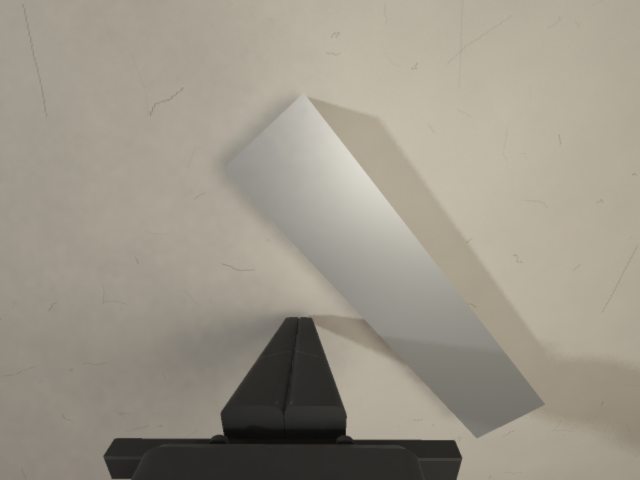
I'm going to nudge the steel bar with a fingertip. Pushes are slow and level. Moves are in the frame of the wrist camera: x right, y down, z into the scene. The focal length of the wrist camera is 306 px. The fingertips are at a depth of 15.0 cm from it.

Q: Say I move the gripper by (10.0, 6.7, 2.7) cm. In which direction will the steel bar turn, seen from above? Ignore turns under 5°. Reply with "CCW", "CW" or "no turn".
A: no turn

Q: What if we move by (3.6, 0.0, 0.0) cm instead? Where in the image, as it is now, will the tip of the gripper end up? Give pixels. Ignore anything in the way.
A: (372, 320)
